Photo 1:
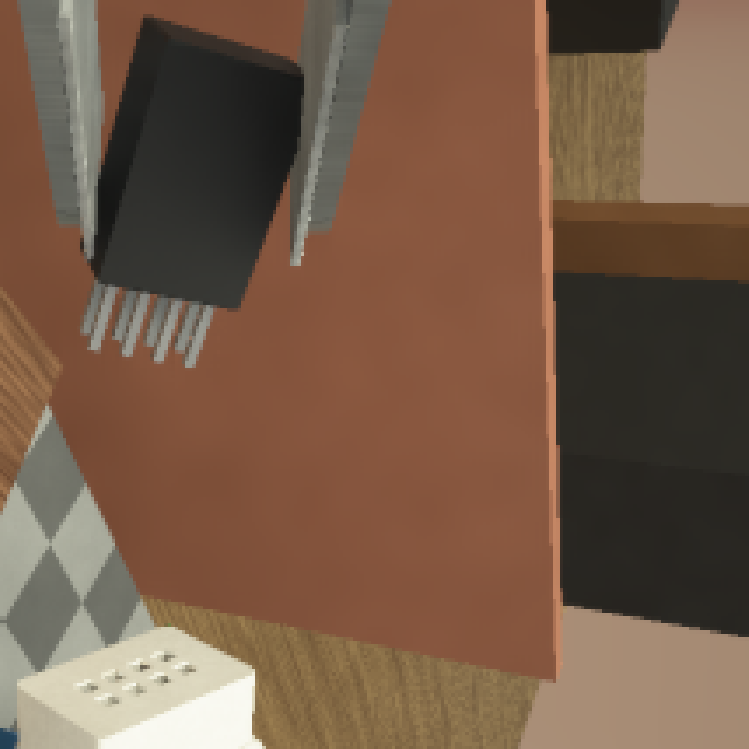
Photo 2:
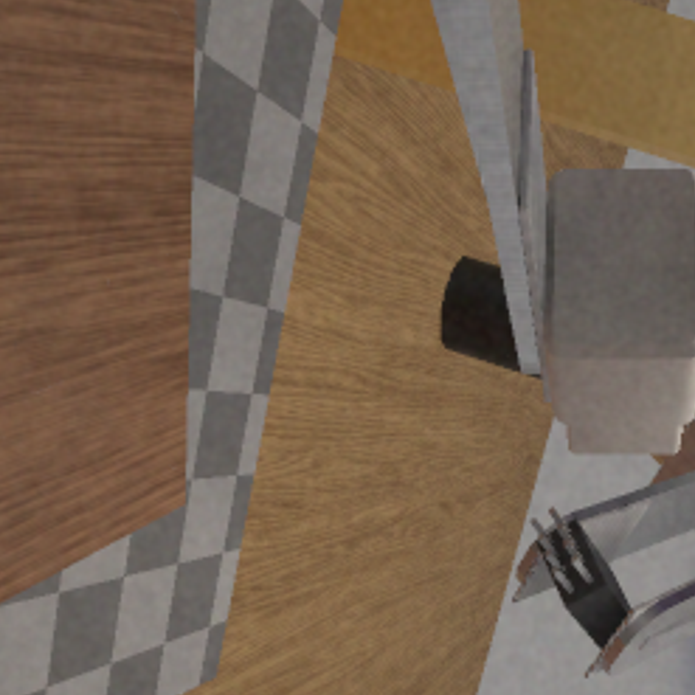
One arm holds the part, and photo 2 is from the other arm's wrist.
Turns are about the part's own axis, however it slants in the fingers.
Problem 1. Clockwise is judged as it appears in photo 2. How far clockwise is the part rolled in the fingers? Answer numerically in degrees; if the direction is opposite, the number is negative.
18
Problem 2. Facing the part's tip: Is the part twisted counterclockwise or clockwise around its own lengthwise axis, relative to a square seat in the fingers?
Clockwise
